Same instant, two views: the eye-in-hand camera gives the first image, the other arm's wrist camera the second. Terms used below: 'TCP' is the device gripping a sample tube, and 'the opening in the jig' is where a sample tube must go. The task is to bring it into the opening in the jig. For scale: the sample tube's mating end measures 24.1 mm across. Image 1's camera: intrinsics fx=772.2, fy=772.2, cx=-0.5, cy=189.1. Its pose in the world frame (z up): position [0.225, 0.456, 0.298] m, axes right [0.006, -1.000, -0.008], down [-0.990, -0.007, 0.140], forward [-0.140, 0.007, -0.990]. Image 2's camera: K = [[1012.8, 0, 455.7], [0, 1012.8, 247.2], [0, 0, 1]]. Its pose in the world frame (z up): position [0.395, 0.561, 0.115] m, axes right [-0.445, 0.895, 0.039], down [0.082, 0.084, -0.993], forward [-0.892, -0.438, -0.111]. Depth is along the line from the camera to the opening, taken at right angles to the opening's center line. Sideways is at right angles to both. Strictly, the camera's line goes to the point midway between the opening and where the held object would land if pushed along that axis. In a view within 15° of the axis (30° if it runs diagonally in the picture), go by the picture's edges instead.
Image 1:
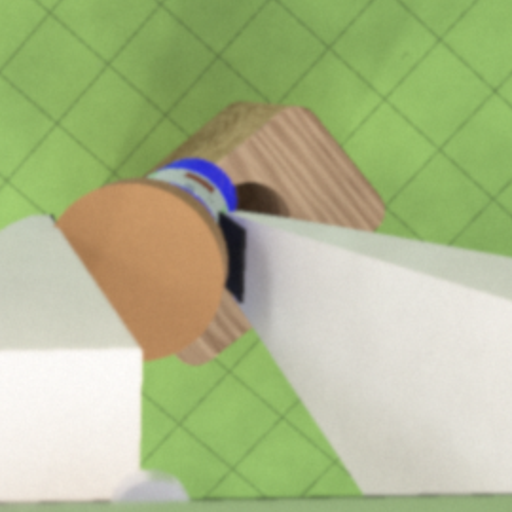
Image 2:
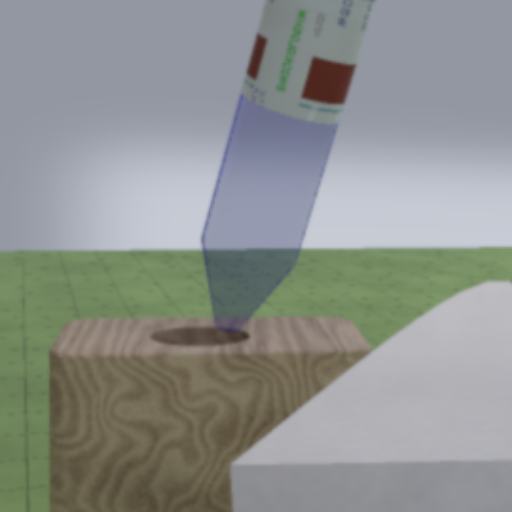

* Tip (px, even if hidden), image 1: x=198, y=192
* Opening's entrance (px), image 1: x=248, y=223
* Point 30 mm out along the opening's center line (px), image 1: x=282, y=243
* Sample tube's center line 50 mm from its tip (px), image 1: x=180, y=214
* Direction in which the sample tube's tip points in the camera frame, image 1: [0.33, -0.10, 0.94]
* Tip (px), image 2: x=226, y=327
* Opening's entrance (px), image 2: x=200, y=336
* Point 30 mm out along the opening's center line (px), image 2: x=202, y=226
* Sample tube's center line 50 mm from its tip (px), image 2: x=279, y=143
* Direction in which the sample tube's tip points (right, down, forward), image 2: [-0.32, 0.91, 0.27]
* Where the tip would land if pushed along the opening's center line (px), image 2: x=226, y=351
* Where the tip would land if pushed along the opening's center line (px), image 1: x=194, y=189

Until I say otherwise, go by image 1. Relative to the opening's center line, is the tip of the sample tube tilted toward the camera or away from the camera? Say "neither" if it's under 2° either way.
Away

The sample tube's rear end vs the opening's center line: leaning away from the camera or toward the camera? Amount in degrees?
Toward, 17.4°

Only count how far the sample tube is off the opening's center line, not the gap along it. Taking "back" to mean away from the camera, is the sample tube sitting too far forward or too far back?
too far forward

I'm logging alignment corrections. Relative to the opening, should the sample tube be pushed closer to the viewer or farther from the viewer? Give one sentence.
It should be pushed farther from the viewer.

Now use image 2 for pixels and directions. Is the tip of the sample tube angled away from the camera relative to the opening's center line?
Yes

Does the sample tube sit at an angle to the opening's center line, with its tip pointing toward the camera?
No

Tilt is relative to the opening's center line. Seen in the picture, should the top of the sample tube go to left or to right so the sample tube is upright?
left

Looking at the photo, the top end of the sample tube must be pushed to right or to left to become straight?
left
